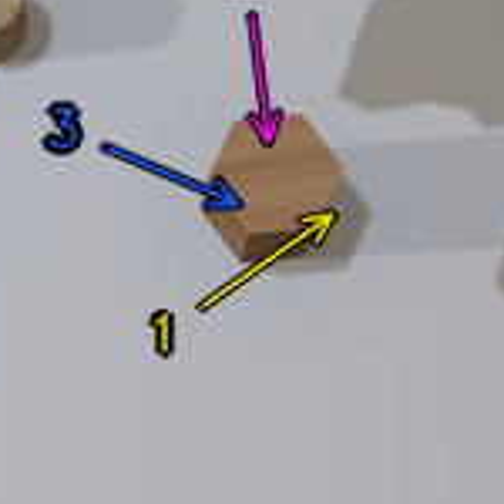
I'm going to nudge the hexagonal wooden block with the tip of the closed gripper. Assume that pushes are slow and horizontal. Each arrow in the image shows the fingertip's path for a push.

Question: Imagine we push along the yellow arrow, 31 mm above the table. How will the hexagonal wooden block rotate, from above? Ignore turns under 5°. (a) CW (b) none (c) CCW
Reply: c
